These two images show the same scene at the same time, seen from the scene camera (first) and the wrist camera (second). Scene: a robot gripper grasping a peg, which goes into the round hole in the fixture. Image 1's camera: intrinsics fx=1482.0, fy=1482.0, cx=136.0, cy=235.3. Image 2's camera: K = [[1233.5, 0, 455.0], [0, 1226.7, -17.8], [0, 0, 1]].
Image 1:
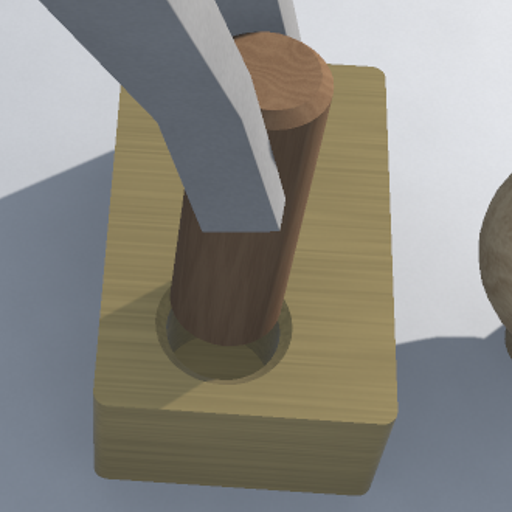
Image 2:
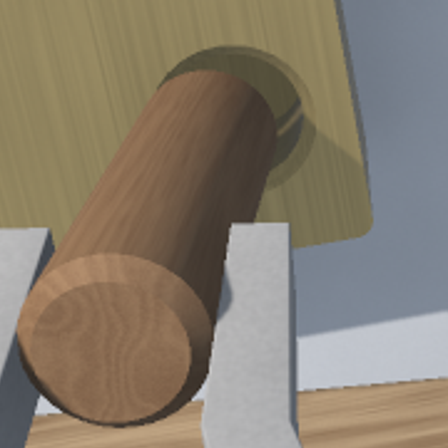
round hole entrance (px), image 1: (223, 323)
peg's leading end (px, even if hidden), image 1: (224, 305)
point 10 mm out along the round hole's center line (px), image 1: (228, 294)
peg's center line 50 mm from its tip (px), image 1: (260, 116)
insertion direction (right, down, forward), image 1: [-0.02, 0.55, 0.84]
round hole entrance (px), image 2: (233, 123)
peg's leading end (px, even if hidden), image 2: (211, 129)
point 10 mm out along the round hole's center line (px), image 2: (228, 150)
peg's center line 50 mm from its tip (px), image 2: (133, 302)
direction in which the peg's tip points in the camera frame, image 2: [-0.03, -0.25, 0.97]
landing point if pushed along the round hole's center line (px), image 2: (211, 127)
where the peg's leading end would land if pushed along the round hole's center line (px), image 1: (224, 308)
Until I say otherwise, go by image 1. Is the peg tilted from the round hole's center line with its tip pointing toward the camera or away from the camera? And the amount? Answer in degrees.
toward, 4°
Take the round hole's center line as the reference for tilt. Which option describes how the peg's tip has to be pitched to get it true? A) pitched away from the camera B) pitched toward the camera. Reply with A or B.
A
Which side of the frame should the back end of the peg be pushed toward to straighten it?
Left
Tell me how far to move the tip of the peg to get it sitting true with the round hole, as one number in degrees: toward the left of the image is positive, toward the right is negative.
-2°
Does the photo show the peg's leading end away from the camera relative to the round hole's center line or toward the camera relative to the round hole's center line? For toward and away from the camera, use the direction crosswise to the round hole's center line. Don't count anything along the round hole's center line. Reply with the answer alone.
away
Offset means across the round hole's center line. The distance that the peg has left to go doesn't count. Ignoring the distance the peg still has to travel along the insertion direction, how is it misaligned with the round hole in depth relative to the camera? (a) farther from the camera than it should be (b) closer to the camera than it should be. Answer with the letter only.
a
